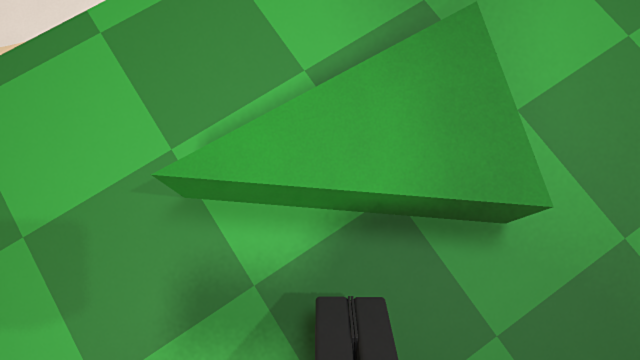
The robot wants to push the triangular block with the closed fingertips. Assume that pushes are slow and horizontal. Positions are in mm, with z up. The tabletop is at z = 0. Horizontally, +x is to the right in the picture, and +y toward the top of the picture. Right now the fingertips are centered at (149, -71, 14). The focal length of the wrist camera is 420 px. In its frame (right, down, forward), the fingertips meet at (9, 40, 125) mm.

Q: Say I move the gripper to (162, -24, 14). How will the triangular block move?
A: It slides along with almost no turn.

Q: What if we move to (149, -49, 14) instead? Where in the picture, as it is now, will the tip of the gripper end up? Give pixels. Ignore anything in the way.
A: (348, 239)

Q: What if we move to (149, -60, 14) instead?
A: (346, 274)

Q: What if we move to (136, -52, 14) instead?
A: (303, 248)
